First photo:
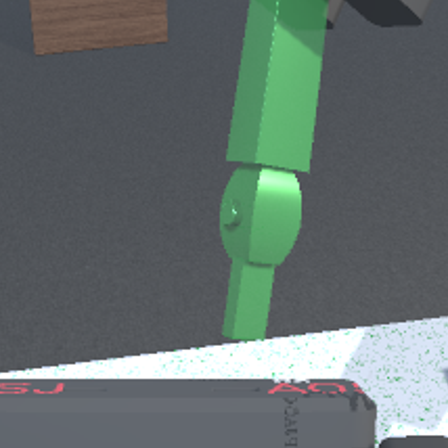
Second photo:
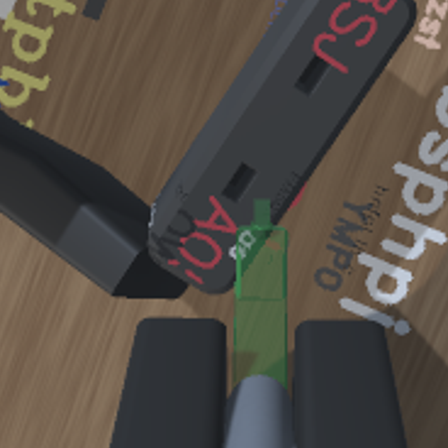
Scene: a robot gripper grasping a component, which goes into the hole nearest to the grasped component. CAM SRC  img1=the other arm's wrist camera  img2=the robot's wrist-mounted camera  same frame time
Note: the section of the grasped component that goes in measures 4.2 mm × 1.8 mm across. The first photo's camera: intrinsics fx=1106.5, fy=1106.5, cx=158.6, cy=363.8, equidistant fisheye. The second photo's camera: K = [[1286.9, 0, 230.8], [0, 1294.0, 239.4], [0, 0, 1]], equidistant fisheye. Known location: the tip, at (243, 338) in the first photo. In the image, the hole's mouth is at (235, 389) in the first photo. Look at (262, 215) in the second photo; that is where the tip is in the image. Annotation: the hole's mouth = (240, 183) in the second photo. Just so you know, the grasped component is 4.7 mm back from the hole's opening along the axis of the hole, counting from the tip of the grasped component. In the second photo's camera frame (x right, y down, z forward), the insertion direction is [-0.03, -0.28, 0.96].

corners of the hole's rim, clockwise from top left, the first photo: (213, 387), (256, 387), (258, 391), (214, 391)
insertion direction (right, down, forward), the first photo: [0.00, 0.98, 0.17]
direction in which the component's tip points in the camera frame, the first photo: [-0.13, 0.98, 0.15]
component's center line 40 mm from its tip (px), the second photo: (259, 391)
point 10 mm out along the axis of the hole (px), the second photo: (243, 204)
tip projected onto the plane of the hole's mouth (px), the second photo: (260, 205)
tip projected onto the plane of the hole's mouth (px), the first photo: (242, 382)
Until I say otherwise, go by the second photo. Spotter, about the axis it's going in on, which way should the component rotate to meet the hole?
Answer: Clockwise
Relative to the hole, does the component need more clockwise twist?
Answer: Yes.
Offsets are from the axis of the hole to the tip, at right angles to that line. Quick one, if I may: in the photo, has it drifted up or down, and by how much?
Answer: Down, 2.7 mm
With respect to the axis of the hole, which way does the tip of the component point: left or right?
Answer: right
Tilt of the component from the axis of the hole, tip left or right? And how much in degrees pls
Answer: right, 3.2°
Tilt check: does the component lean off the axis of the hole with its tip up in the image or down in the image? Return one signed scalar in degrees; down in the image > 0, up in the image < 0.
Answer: -7.0
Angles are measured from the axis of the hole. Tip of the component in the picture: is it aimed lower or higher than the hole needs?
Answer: higher
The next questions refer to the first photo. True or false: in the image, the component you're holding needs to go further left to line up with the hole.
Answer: True
